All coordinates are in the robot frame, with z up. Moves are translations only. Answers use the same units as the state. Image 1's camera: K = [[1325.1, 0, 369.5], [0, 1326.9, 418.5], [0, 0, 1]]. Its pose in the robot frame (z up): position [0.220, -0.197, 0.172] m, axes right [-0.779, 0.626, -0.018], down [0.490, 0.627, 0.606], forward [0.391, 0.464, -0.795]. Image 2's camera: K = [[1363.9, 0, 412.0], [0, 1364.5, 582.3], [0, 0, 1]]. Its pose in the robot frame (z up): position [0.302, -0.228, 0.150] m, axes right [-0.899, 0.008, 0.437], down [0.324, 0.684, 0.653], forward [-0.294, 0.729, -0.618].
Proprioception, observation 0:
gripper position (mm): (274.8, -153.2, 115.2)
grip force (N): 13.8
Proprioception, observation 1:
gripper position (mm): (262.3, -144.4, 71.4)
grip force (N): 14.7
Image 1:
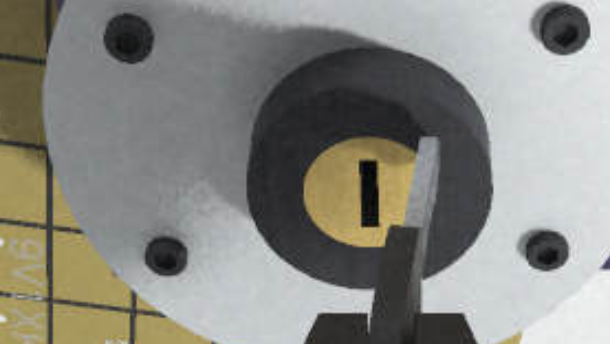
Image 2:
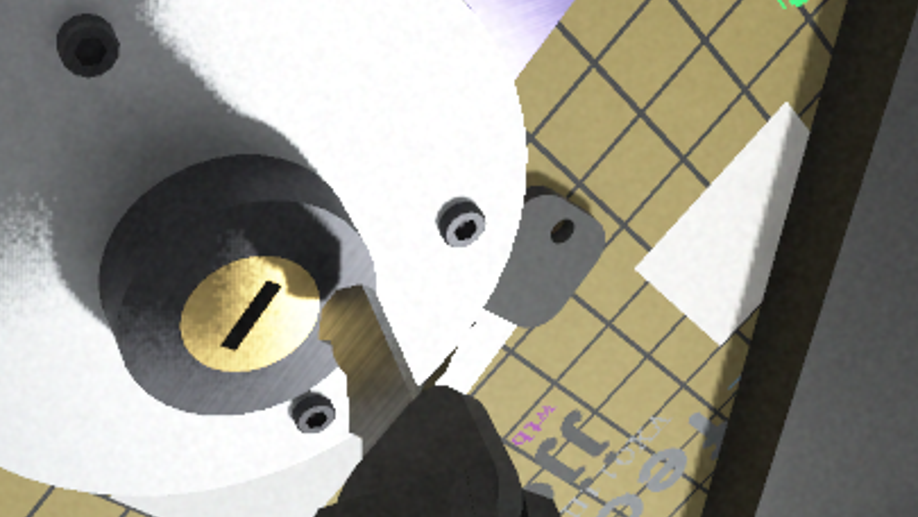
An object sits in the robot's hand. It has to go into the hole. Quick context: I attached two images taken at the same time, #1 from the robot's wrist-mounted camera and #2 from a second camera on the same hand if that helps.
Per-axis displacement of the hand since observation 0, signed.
(-12.5, 8.8, -43.8)

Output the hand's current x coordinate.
262.3

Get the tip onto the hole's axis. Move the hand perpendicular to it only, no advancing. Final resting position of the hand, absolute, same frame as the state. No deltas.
(271.2, -144.2, 70.7)

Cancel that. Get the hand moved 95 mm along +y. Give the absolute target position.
(262.3, -49.4, 71.4)
